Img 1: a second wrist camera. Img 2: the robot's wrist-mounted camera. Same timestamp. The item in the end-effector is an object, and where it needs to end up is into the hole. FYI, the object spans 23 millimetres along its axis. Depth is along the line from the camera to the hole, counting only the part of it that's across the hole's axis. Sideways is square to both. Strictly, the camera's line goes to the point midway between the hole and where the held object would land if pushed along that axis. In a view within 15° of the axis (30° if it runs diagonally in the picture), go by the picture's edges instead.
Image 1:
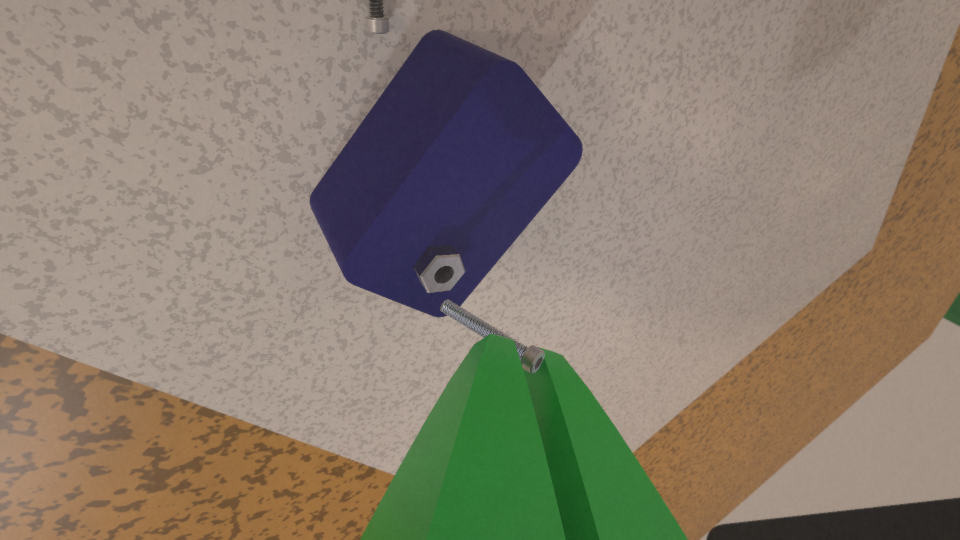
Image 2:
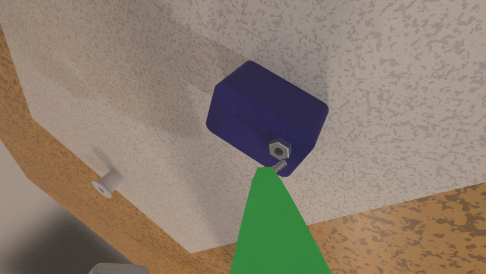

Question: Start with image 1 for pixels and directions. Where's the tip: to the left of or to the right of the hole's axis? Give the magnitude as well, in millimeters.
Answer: Left, 3.6 mm
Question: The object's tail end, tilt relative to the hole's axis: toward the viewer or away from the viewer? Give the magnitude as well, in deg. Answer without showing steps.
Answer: Away, 9°
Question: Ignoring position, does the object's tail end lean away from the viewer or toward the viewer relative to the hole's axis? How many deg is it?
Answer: Away, 9°
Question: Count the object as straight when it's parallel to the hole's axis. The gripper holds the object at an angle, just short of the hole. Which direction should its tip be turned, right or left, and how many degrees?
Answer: Right, 20 degrees
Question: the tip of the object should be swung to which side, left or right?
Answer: right
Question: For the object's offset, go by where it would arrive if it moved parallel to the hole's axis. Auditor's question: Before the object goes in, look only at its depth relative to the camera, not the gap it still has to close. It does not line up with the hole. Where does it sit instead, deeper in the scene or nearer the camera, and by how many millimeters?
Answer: Deeper in the scene, 2.4 mm
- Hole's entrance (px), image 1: (444, 274)
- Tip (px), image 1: (444, 305)
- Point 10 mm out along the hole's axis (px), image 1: (466, 303)
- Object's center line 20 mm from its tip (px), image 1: (524, 354)
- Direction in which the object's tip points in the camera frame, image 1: [-0.77, -0.41, 0.50]
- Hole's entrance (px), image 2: (278, 151)
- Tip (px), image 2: (283, 162)
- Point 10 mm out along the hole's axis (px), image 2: (270, 166)
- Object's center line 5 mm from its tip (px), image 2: (278, 166)
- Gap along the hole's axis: 5.0 mm
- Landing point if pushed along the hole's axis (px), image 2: (287, 155)
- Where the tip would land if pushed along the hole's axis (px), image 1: (434, 291)
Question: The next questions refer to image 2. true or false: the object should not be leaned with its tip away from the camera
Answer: true
